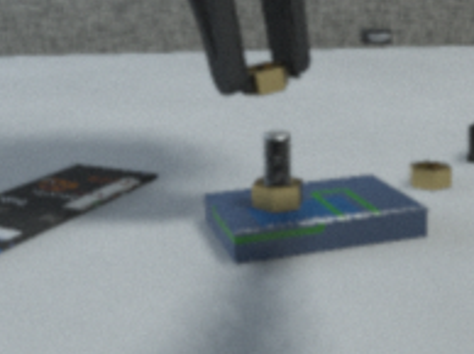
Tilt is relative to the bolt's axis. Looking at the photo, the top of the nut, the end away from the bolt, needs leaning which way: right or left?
right
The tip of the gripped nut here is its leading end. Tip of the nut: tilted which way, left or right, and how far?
9° to the right
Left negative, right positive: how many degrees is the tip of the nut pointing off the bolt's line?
9°
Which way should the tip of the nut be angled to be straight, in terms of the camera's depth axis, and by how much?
Toward the camera, 6°
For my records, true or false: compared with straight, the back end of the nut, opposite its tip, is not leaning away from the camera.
True
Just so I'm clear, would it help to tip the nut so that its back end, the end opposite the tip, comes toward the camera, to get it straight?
No
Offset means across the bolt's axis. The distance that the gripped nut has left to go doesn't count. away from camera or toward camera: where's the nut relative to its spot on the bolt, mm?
away from camera, 11.8 mm
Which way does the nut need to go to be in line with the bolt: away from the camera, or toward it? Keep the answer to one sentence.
It needs to go toward the camera.
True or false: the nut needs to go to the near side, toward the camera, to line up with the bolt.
True
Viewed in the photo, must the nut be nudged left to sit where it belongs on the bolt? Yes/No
No
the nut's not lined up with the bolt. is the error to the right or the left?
to the left
